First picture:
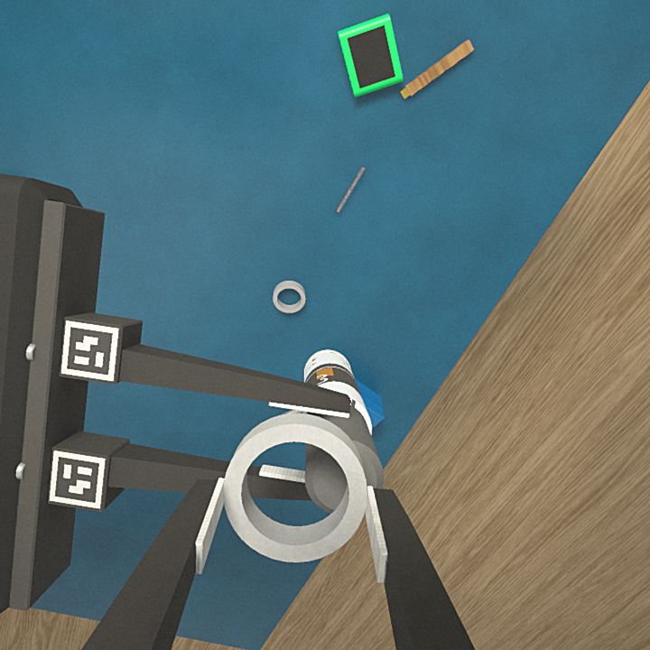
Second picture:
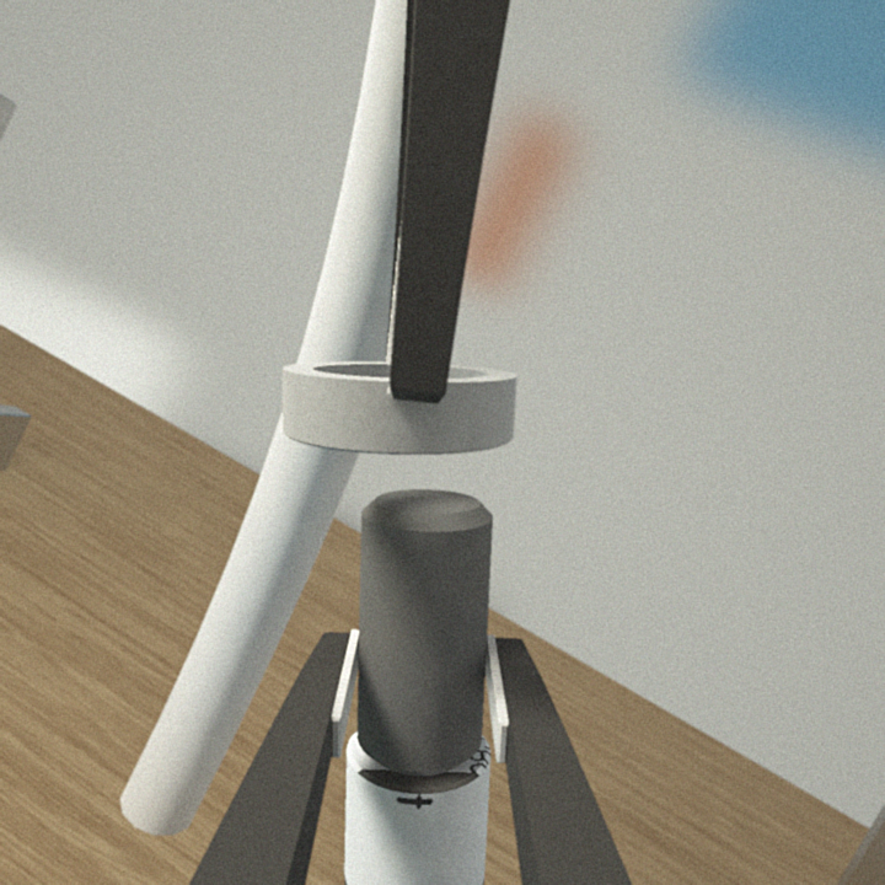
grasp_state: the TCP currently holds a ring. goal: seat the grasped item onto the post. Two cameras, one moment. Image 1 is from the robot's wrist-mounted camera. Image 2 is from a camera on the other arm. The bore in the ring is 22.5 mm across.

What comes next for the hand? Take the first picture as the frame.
Shift the ring 11 mm right and 6 mm away from the camera. Then guide it straight on.
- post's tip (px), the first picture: (344, 481)
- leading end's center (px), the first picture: (297, 478)
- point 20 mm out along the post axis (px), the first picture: (351, 520)
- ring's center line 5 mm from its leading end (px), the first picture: (295, 487)
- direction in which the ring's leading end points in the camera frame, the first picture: [0.00, -0.11, 0.99]
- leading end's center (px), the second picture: (399, 432)
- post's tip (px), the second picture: (427, 500)
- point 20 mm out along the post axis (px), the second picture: (432, 367)
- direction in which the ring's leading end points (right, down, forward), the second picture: [-0.04, 0.98, 0.17]
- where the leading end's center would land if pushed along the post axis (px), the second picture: (396, 520)
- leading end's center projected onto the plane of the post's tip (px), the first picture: (298, 458)
